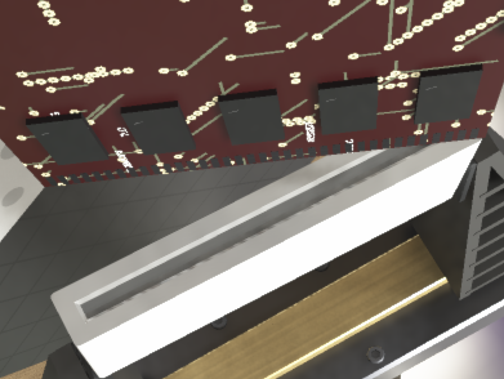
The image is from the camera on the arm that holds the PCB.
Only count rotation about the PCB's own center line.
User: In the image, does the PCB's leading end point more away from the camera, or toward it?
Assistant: Away
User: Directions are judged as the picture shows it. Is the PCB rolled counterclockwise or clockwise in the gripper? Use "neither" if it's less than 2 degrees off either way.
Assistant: neither
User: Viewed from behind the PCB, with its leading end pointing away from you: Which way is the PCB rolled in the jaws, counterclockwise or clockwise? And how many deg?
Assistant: 0 degrees
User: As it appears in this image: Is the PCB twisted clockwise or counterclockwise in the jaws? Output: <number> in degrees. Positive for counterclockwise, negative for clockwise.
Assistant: 0
